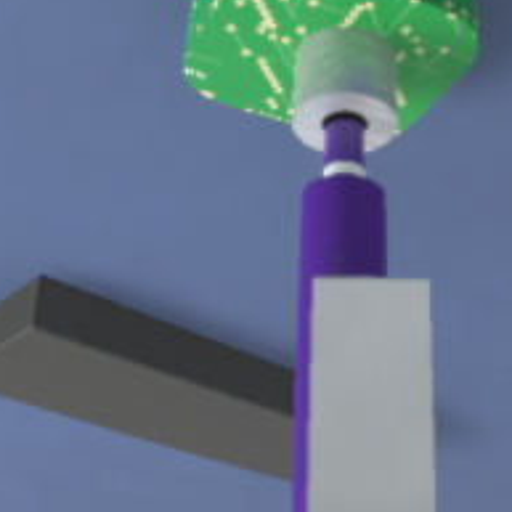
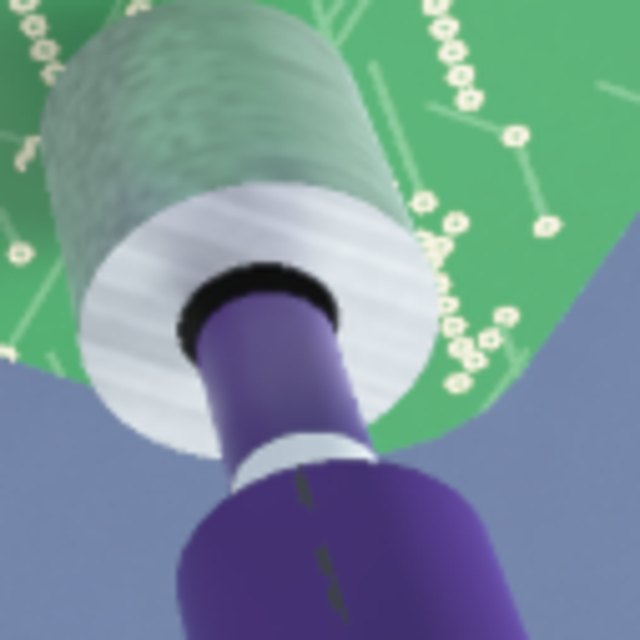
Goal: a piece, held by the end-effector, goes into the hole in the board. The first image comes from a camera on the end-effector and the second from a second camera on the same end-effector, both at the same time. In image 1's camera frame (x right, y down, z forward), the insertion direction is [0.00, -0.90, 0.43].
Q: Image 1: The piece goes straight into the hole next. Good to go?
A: Yes. It's lined up and straight, so slide it straight in.
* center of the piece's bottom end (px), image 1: [344, 130]
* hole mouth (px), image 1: [344, 124]
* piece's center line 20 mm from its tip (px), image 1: [343, 263]
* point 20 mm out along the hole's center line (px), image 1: [343, 256]
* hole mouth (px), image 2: [258, 325]
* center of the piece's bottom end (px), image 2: [264, 345]
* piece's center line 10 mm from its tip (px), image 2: [331, 567]
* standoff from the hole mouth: 1.0 mm
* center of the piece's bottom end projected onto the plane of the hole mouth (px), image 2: [258, 325]
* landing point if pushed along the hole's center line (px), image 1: [344, 124]
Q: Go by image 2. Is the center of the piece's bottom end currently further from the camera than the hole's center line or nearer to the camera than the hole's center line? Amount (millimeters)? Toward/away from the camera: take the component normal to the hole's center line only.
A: 0.0 mm
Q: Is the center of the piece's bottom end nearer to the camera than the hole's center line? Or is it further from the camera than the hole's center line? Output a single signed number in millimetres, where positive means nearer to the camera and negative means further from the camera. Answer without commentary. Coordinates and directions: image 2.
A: 0.0
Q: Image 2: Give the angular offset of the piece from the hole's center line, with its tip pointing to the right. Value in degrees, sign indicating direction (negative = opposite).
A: 0
